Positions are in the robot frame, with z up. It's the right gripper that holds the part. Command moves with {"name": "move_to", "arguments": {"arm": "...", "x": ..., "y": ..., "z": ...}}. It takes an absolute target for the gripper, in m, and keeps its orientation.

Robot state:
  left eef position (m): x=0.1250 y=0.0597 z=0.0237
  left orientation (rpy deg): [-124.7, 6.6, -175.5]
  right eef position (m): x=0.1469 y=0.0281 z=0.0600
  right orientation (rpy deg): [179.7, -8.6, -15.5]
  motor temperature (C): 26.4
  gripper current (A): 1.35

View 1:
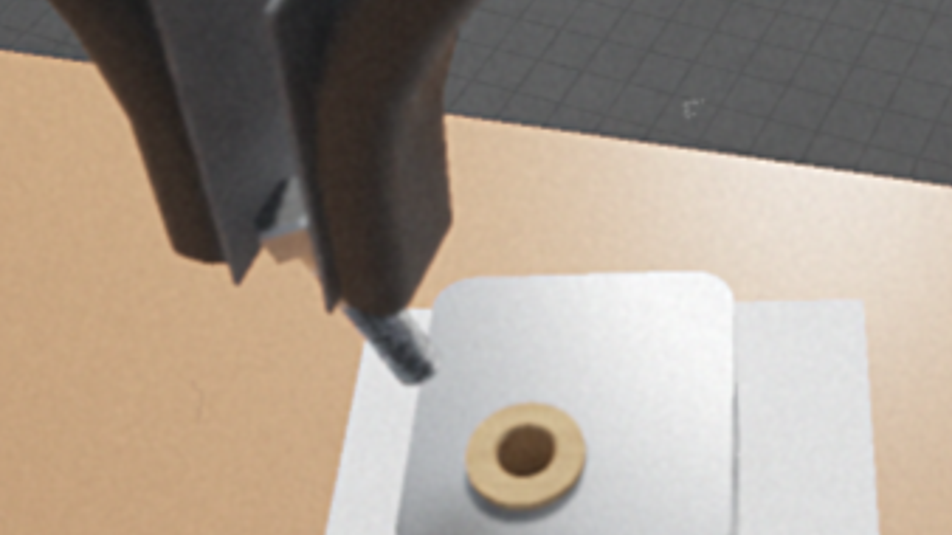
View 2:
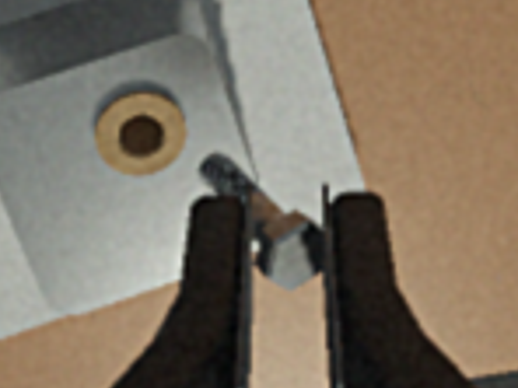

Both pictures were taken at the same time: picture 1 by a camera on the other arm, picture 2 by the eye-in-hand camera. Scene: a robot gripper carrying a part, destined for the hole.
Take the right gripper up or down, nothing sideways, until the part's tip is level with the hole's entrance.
{"name": "move_to", "arguments": {"arm": "right", "x": 0.1469, "y": 0.0281, "z": 0.0484}}
